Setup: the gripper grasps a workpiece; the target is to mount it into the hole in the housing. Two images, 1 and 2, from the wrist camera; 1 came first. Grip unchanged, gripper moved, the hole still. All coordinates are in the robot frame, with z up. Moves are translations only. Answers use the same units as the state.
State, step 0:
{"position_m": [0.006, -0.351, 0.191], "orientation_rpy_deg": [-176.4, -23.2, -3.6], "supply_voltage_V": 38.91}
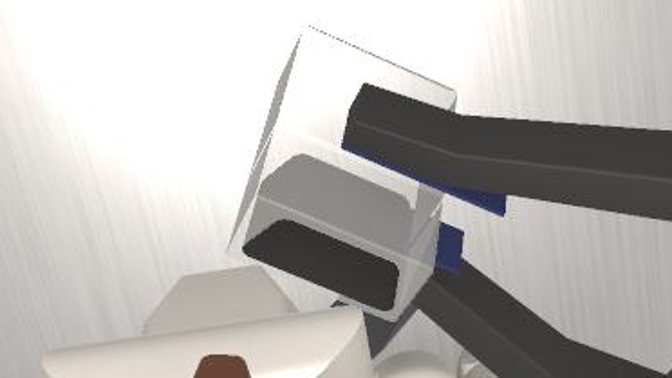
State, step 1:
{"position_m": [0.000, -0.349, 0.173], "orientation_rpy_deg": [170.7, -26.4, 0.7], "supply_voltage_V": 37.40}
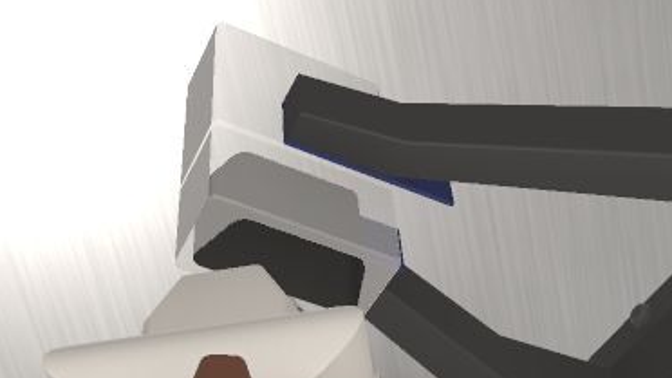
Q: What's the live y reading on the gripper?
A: -0.349 m
